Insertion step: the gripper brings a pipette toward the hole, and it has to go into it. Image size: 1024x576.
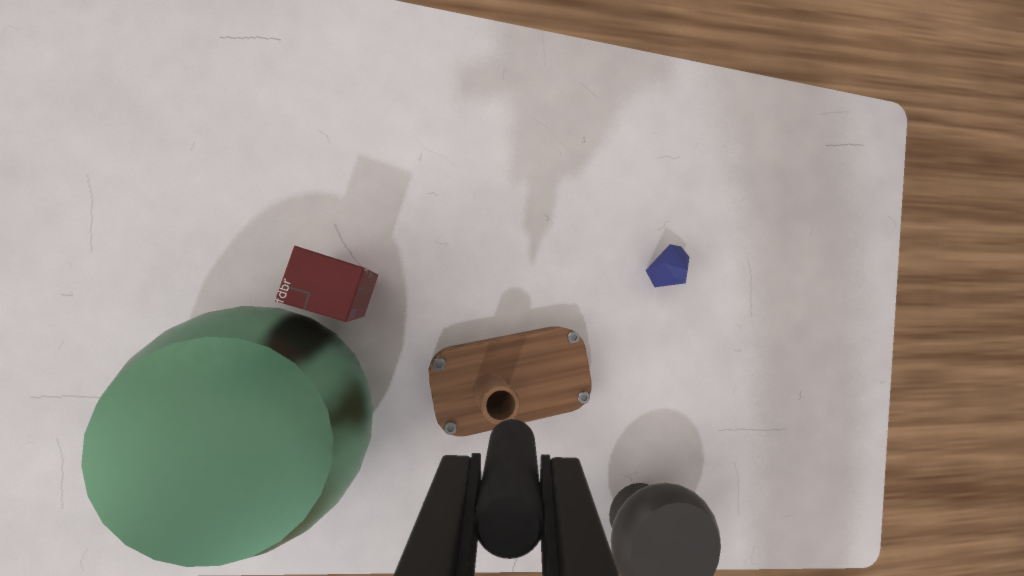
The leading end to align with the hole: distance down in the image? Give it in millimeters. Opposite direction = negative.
-0.5
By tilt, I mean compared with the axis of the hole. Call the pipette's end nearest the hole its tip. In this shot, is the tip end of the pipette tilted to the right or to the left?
It's tilted to the right.
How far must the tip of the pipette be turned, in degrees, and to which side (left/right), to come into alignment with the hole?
11 degrees, left
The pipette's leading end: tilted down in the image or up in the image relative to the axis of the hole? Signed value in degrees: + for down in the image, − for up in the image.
-1
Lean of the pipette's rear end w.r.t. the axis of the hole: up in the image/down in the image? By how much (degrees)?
Down, 1°
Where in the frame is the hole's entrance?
(500, 405)
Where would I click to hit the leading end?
(513, 421)
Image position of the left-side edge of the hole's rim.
(486, 405)
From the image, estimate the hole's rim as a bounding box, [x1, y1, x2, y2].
[486, 390, 515, 420]
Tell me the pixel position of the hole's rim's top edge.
(500, 390)
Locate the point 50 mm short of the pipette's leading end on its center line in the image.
(510, 482)
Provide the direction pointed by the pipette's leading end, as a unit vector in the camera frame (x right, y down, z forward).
[0.01, 0.00, 1.00]
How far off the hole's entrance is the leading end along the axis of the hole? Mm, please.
21.7 mm
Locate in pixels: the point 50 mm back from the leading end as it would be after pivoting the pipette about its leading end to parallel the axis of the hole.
(553, 476)
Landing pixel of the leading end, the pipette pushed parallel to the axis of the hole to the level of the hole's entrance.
(502, 406)
